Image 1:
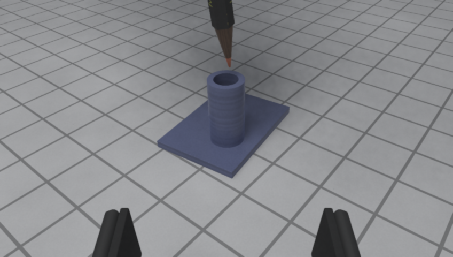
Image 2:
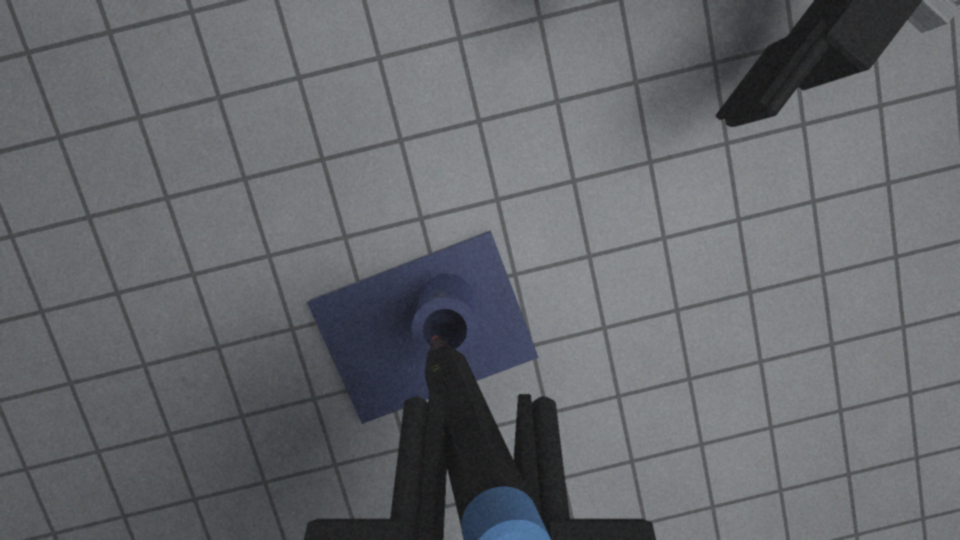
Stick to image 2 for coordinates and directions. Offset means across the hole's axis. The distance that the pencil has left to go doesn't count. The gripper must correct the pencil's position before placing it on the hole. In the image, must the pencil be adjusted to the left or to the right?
To the right
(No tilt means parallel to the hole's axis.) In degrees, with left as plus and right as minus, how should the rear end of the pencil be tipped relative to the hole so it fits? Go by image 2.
+8°
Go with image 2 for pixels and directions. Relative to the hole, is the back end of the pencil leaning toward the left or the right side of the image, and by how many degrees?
Toward the right side, 8 degrees
